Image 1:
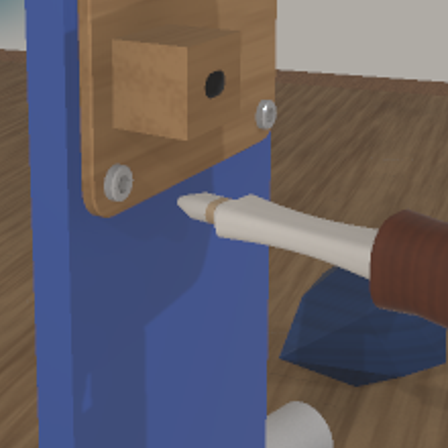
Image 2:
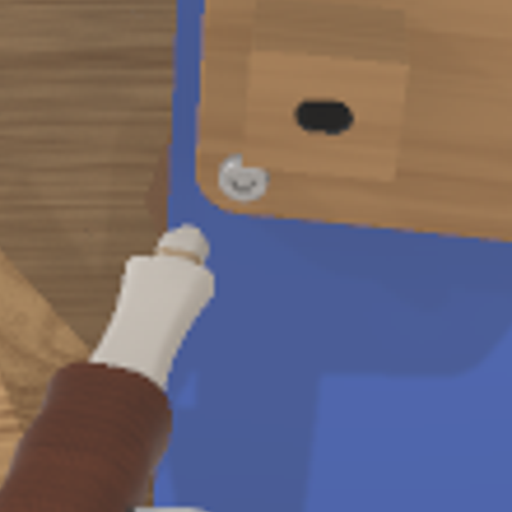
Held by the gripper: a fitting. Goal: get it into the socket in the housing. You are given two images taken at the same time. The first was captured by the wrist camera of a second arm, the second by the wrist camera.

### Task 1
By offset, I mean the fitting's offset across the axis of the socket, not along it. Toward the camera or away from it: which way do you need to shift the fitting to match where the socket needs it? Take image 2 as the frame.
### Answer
Toward

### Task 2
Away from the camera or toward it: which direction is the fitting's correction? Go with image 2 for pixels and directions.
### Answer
Toward the camera.

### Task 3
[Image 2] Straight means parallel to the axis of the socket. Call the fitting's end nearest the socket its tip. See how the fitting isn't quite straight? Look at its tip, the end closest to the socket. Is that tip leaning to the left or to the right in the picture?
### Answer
Right

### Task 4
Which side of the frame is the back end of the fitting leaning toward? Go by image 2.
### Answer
Left

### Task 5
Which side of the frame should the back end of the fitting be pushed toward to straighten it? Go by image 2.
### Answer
Right

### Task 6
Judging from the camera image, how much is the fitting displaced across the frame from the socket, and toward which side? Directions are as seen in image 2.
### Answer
12.4 mm toward the left

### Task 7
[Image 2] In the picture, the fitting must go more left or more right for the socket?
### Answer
More right

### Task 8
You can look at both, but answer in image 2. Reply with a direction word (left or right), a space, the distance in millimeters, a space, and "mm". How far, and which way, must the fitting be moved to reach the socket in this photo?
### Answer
right 12.4 mm
